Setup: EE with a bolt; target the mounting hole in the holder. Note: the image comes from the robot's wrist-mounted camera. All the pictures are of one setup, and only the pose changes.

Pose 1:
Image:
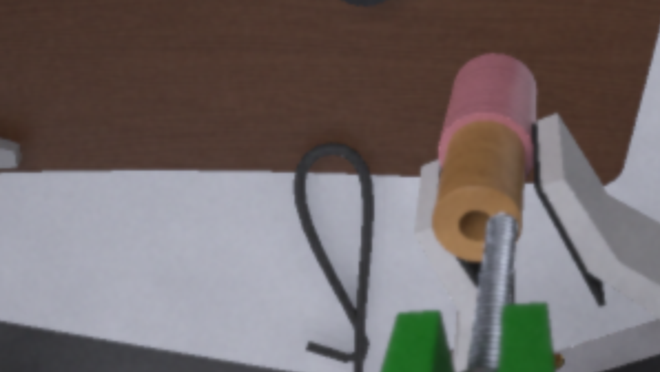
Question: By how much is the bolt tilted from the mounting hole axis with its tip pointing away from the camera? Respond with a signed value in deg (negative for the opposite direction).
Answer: -7

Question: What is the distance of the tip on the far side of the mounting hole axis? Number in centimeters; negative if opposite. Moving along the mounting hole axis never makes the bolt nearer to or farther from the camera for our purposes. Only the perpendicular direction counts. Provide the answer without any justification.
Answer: -0.4

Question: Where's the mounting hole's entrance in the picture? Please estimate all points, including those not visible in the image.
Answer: [476, 225]

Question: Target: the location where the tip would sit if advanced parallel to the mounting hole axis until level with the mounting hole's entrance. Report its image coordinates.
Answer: [504, 210]

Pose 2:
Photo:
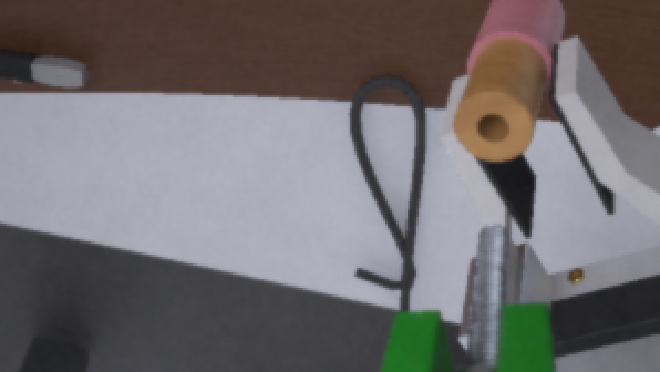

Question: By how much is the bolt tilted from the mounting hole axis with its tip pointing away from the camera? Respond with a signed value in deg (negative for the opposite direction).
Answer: +2

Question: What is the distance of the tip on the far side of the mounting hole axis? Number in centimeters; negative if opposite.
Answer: +0.3

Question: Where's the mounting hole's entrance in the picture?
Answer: [493, 128]

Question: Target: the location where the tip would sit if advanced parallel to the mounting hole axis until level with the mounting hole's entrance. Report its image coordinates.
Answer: [515, 147]

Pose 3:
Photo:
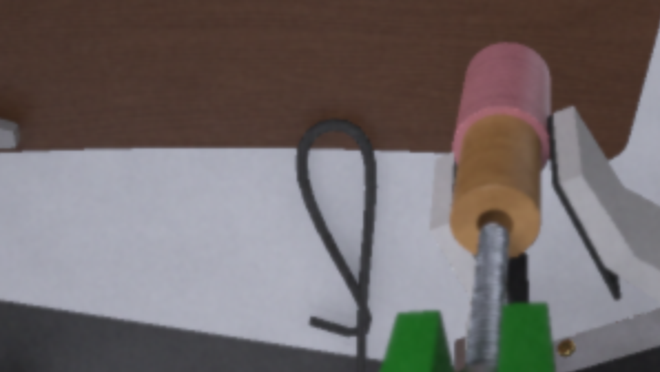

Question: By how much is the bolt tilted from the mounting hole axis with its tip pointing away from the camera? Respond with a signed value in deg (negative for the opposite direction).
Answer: 0

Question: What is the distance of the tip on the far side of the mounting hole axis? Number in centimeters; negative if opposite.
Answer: 0.0

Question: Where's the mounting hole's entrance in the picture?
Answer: [494, 224]

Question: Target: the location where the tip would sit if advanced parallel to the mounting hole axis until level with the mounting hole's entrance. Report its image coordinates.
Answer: [494, 224]

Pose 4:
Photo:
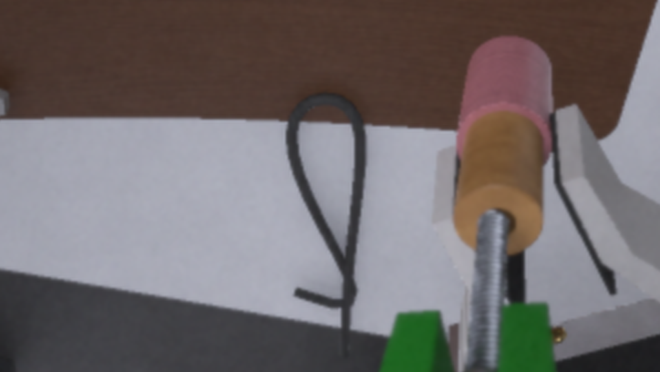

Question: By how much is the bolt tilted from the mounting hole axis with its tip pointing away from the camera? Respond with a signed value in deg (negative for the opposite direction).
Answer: -3

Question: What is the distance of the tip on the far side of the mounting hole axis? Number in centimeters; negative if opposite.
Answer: -0.4

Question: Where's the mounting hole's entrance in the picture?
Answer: [498, 222]

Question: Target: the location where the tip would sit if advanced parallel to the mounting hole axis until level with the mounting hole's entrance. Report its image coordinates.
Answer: [494, 202]
